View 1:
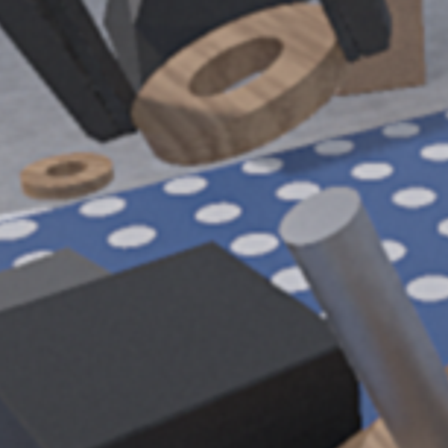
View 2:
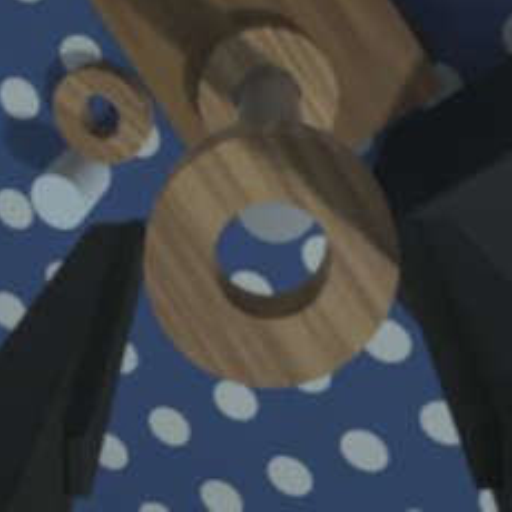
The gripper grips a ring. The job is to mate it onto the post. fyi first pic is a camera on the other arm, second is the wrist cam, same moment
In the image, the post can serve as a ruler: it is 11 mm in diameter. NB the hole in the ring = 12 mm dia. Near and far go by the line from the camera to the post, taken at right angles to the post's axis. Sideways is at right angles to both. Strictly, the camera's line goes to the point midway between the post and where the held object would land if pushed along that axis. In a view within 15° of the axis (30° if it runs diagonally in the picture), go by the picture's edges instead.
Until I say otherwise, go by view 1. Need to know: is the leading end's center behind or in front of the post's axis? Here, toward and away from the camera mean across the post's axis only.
in front

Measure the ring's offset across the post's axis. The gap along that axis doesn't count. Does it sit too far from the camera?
No.

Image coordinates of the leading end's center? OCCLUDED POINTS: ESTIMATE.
(253, 97)

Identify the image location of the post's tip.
(319, 214)

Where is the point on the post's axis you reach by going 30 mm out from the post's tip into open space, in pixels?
(218, 20)

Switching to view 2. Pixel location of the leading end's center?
(269, 238)

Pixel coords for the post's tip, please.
(277, 200)

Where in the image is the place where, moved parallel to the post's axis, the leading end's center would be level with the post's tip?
(264, 158)

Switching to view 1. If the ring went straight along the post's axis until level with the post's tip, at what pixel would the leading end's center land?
(327, 237)
